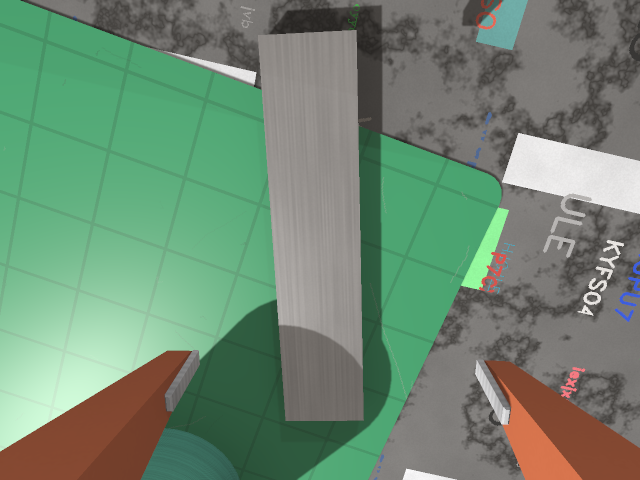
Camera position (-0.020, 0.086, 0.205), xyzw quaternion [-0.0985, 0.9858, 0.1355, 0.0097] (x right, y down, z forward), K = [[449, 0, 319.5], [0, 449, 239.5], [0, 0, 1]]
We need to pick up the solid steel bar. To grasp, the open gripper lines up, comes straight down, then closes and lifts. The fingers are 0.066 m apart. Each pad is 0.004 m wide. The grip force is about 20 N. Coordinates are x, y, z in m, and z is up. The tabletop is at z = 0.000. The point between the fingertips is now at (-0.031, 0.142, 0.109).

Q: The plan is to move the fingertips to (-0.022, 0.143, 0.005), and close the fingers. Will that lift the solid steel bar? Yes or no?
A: Yes

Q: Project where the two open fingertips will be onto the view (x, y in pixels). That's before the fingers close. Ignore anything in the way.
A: (249, 240) and (391, 243)

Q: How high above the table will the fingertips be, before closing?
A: 0.005 m

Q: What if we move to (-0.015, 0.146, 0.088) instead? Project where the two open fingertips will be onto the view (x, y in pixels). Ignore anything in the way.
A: (168, 319) and (396, 326)

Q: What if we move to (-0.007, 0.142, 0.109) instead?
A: (105, 338) and (378, 346)

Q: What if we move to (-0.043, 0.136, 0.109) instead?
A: (253, 346) and (534, 355)

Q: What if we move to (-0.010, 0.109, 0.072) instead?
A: (182, 185) and (401, 189)

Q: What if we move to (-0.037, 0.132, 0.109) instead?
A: (233, 325) and (517, 334)
